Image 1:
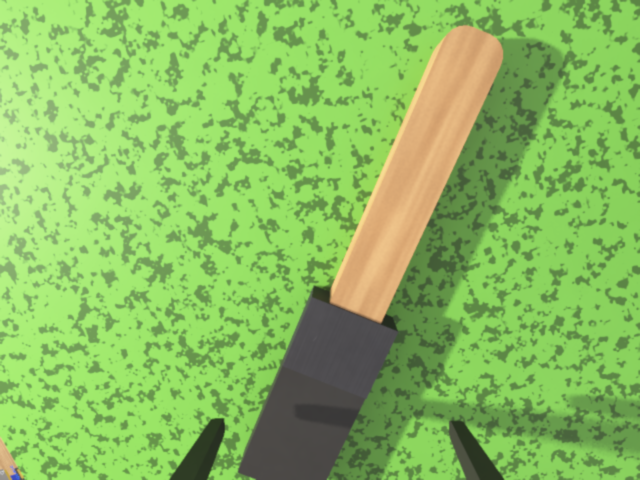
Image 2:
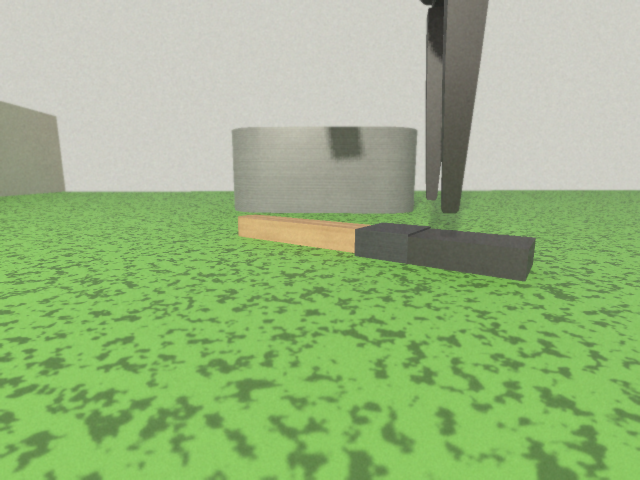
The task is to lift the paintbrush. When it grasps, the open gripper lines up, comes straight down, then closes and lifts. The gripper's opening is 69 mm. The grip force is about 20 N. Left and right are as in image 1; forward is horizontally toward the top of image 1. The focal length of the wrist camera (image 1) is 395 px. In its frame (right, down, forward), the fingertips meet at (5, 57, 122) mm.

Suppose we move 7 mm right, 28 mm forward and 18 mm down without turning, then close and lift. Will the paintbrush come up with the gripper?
Yes

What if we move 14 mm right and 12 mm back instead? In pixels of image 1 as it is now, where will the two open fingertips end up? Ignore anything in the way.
(270, 460) and (492, 463)

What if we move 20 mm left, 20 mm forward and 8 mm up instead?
(144, 376) and (388, 377)

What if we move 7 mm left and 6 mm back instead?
(202, 441) and (423, 444)

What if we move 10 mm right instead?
(256, 425) and (481, 427)

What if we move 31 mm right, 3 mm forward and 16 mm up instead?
(322, 454) and (586, 457)
